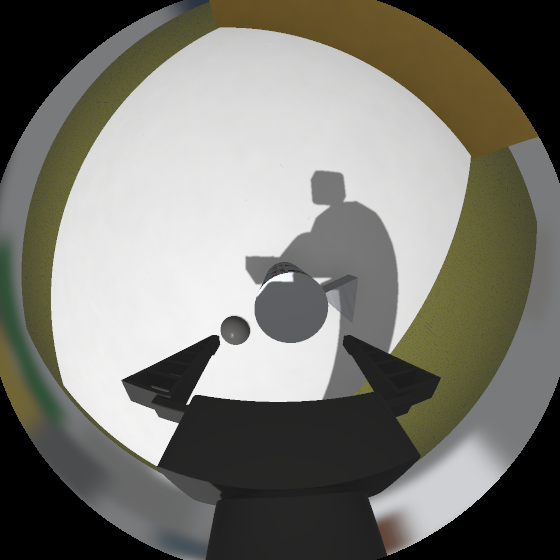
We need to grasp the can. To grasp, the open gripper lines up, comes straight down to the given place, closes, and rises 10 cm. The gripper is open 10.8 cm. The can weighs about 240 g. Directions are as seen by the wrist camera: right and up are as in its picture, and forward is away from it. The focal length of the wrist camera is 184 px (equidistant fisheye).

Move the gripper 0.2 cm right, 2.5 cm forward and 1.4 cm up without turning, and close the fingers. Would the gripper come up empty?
Yes.

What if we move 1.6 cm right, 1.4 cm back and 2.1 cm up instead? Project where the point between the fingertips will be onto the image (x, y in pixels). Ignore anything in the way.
[302, 321]

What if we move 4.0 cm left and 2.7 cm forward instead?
[241, 332]
